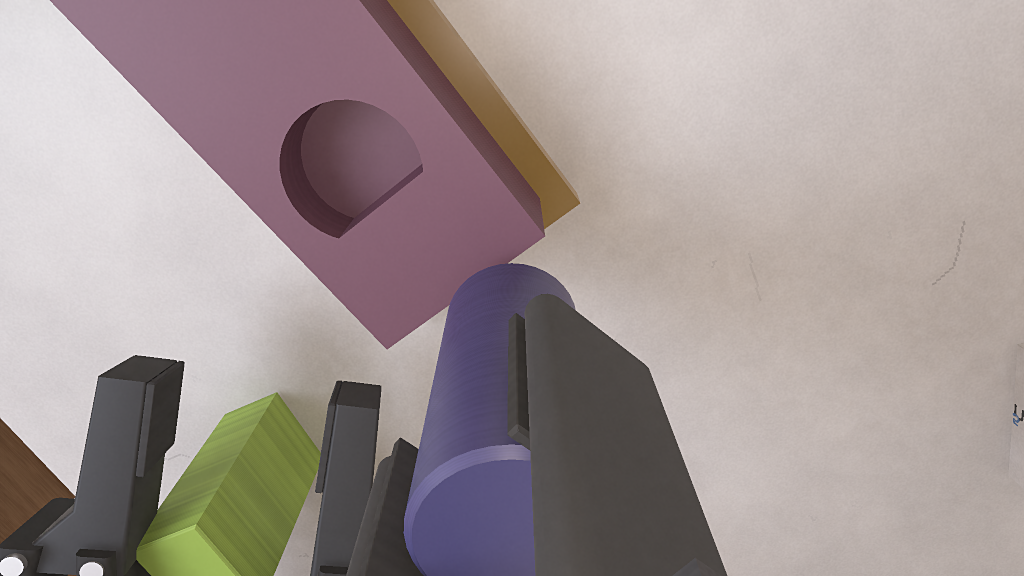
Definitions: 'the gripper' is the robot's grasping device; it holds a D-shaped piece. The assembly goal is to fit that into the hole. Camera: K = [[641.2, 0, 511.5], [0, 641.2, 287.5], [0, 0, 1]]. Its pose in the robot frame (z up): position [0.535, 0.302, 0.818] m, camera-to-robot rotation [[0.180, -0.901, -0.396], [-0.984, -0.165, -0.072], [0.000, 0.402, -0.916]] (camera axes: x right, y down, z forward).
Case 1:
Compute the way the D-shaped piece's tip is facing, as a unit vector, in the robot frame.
[0.00, 0.00, -1.00]
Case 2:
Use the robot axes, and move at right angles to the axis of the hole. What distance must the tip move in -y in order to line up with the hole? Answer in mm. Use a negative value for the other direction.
-36.5
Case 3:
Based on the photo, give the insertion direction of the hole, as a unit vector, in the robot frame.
[0.00, 0.00, -1.00]
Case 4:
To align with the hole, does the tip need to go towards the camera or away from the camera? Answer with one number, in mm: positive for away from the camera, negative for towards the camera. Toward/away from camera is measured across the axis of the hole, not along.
-18.5
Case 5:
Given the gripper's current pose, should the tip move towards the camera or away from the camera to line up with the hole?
towards
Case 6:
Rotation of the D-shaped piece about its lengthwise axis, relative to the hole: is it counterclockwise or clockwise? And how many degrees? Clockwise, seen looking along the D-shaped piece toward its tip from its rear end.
counterclockwise, 12.7°
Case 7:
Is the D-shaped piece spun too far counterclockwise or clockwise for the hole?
Counterclockwise
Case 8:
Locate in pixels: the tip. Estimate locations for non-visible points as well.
(512, 321)
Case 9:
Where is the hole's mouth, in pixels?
(351, 173)
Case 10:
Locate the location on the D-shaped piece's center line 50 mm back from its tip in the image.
(512, 483)
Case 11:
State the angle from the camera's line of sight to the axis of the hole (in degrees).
19.3°
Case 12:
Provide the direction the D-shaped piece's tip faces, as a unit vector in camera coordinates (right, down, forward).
[0.00, -0.40, 0.92]
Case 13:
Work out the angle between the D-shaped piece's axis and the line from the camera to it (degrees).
26.7°
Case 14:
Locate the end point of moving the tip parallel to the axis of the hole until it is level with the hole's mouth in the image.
(512, 313)
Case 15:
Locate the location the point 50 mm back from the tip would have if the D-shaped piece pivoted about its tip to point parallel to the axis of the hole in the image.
(512, 483)
